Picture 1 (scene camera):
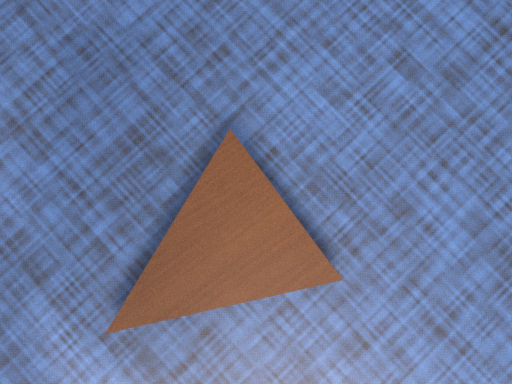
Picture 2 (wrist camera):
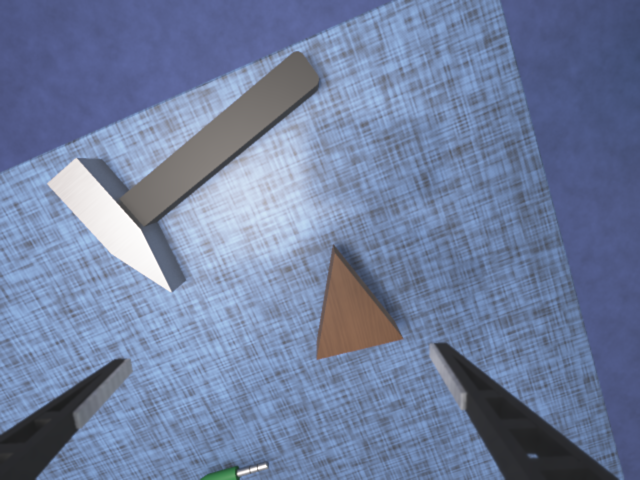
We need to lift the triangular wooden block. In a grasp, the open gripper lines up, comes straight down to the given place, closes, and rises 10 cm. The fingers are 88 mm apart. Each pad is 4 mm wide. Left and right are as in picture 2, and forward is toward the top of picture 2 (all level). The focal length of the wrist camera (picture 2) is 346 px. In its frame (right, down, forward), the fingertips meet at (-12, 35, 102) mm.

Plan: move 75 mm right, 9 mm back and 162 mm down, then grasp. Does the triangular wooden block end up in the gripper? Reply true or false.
false

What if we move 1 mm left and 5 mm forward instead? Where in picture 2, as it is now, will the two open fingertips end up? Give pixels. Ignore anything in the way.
(128, 350) and (428, 335)

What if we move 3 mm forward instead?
(131, 356) and (429, 341)

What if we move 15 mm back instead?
(137, 409) and (426, 395)

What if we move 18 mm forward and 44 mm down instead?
(183, 265) and (398, 254)

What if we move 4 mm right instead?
(145, 364) and (442, 349)

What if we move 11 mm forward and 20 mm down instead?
(158, 303) and (413, 290)

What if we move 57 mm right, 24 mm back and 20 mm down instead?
(324, 394) and (564, 382)
